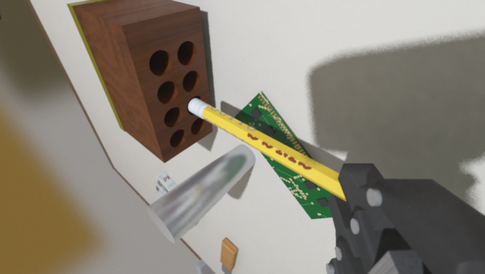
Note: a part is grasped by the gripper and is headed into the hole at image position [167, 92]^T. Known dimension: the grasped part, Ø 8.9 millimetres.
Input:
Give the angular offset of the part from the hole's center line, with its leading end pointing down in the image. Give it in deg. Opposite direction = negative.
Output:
0.1
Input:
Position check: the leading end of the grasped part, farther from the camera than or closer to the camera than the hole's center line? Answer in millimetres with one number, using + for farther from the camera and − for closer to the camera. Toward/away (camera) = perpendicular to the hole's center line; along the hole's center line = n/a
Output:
10.3
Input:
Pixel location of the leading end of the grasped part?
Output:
(193, 104)
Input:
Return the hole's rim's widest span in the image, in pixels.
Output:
24 px
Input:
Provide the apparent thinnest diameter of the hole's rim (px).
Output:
19 px
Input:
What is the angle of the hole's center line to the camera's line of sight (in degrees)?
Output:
40.3°
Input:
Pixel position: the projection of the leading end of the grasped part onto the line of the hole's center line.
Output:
(180, 99)
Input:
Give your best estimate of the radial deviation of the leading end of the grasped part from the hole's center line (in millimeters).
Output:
10.4 mm
